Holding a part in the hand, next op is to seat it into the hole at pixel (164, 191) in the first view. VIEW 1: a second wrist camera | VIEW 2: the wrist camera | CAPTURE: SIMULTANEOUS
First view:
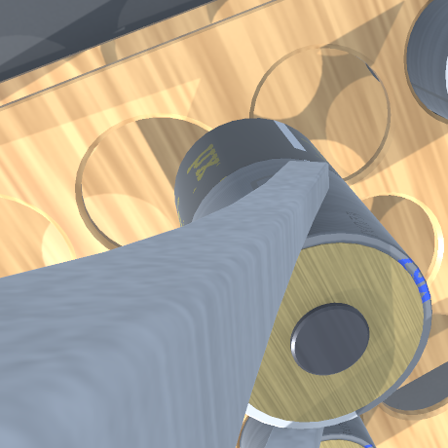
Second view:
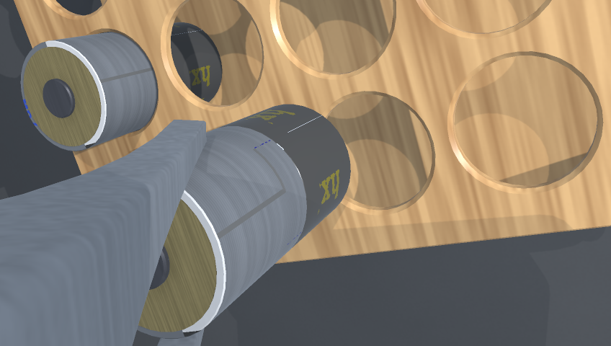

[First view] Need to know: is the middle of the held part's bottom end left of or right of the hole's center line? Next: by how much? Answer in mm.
right, 14.0 mm
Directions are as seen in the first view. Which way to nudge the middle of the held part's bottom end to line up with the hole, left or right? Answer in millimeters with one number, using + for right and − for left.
-14.0
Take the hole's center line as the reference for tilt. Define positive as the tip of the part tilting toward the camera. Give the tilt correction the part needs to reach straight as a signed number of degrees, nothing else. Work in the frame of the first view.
-2
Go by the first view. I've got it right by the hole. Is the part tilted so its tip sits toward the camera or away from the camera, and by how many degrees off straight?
Tip toward the camera, 2°
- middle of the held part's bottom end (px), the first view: (254, 190)
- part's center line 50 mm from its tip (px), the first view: (329, 336)
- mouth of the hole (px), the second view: (370, 155)
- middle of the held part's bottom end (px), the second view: (294, 163)
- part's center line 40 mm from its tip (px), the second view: (185, 230)
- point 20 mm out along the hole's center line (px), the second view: (337, 184)
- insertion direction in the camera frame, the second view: [0.41, -0.31, 0.86]
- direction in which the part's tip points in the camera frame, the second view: [0.40, -0.27, 0.87]
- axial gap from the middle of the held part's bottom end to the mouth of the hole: 9.2 mm
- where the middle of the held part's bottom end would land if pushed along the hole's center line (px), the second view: (311, 152)
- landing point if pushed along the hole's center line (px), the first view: (245, 175)
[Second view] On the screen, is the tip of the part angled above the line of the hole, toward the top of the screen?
No
